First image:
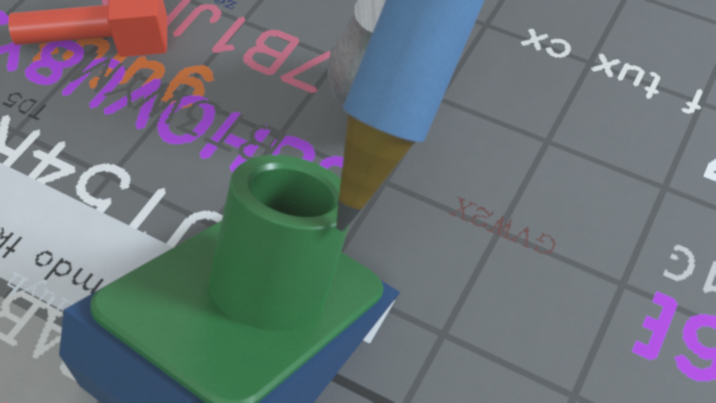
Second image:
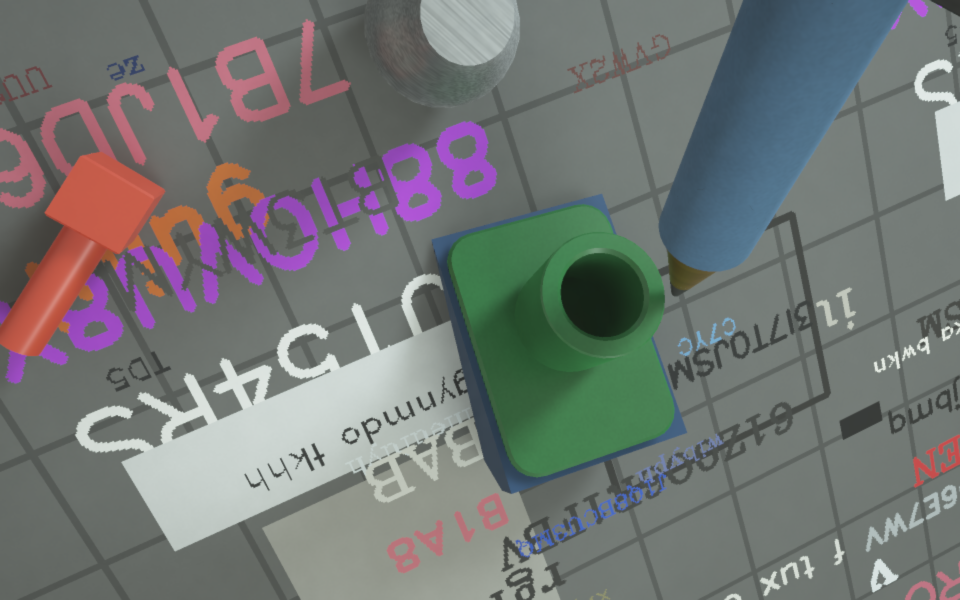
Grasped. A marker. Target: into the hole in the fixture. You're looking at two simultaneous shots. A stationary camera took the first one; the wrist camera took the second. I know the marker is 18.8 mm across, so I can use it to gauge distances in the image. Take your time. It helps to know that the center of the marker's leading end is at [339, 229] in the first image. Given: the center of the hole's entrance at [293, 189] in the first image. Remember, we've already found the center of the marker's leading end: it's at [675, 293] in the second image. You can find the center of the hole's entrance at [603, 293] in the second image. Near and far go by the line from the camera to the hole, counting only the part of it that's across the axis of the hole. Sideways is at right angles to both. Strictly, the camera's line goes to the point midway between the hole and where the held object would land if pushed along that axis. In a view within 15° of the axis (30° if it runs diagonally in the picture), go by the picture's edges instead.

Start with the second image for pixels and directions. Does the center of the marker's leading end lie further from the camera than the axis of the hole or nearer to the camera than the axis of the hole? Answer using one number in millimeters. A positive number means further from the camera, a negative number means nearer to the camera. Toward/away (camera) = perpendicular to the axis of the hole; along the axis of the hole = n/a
+15
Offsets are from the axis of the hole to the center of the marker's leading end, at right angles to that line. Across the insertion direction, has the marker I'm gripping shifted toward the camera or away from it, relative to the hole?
It has shifted away from the camera.
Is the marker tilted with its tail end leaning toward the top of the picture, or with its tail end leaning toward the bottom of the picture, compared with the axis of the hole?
up
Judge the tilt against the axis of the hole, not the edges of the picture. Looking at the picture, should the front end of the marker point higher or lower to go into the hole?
higher
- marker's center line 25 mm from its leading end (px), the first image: [382, 125]
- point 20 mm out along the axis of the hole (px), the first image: [313, 114]
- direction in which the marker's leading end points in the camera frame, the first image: [-0.37, 0.89, 0.25]
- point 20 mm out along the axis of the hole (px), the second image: [634, 272]
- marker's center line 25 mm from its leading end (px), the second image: [705, 232]
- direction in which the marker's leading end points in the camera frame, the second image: [0.00, 0.47, 0.88]
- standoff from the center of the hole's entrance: 0 mm
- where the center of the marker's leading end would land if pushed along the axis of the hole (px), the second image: [674, 293]
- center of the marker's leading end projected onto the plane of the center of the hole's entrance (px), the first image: [339, 230]
